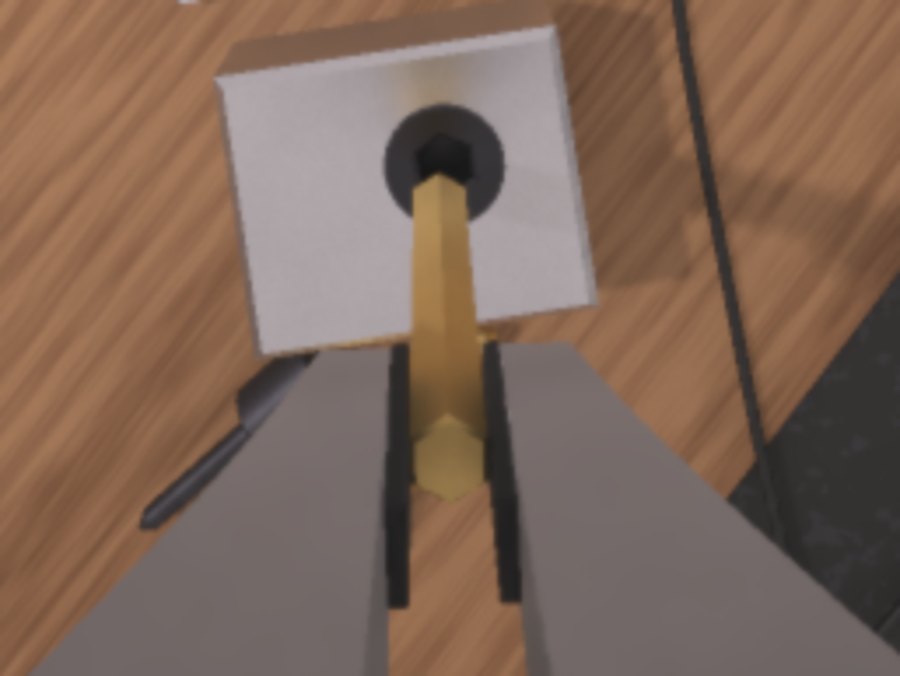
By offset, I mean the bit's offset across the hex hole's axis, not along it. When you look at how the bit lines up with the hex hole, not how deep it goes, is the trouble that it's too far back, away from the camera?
Yes

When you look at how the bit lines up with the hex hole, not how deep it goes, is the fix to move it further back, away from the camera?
No

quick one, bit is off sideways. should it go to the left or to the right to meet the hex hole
to the right

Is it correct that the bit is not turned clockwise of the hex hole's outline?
No

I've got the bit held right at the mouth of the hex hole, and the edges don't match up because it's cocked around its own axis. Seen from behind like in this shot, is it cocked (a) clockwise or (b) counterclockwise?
a
